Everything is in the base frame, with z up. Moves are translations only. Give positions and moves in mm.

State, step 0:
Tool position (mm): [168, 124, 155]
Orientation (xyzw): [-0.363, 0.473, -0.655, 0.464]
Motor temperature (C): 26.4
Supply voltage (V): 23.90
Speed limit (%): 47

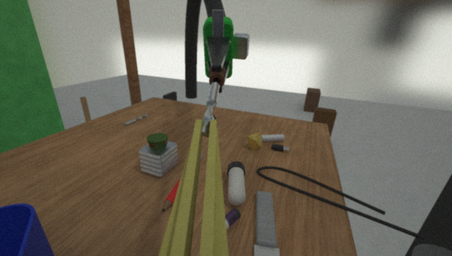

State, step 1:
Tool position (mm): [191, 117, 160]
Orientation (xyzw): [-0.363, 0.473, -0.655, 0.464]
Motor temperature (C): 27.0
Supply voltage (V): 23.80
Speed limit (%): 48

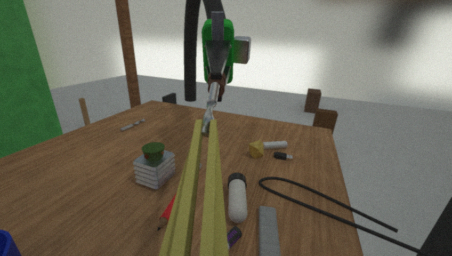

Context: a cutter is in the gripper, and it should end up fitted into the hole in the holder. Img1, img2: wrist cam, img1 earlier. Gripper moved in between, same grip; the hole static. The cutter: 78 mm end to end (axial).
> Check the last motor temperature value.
27.0 C
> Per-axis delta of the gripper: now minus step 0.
[23, -7, 5]
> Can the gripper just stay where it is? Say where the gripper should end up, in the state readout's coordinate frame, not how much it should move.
[191, 117, 160]
